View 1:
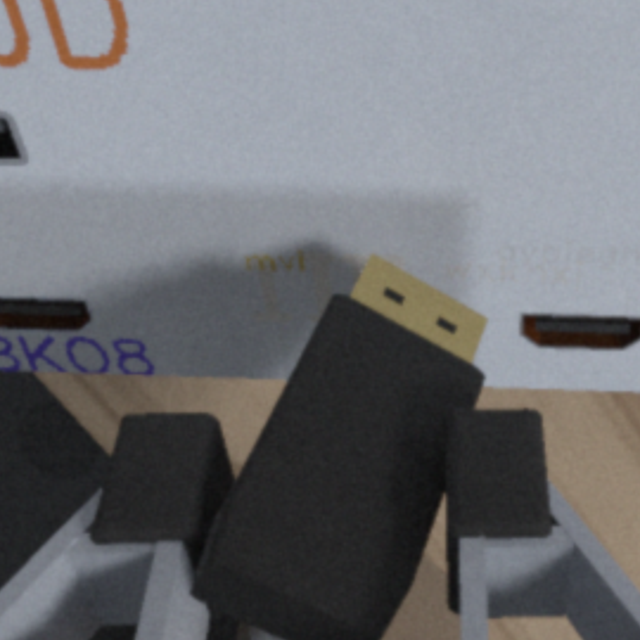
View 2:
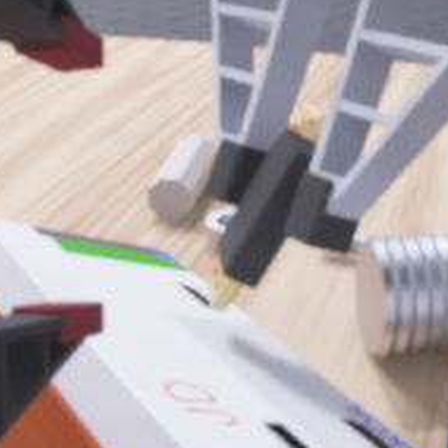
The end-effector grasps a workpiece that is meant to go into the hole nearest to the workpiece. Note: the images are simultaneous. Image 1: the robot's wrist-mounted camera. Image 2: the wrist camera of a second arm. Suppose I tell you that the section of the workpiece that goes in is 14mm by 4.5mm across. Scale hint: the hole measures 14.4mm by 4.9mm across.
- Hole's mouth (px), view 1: (582,332)
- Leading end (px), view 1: (423,297)
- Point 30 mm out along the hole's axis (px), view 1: (589,532)
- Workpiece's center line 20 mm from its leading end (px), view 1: (364,432)
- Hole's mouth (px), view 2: (198,296)
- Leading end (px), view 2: (216,297)
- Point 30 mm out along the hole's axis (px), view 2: (240,188)
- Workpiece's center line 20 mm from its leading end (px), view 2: (258,226)
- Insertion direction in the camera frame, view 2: [-0.34, 0.91, 0.23]
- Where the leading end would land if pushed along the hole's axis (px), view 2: (204,325)
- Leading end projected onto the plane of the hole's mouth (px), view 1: (428,254)

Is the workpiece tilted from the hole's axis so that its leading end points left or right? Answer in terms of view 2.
Left

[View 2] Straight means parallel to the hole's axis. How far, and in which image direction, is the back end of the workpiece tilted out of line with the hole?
9° to the right

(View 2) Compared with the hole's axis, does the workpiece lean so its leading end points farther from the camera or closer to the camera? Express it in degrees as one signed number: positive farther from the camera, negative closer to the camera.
+9

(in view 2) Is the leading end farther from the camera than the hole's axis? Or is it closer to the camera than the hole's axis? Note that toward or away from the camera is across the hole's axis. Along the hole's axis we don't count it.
Closer

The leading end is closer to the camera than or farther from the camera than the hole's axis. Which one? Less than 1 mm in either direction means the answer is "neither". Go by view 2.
Closer

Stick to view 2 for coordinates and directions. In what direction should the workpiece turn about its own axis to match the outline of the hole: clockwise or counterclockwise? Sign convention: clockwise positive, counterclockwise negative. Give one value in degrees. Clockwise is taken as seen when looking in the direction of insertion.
-26

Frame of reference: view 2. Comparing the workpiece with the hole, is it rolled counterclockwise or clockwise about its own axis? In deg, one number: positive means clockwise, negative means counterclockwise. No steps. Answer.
+26

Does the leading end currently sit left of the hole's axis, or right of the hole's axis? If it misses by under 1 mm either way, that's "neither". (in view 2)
Right

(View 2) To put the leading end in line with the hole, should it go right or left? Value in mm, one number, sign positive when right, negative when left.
-4

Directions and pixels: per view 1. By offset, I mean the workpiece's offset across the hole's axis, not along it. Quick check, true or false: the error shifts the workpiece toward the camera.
True
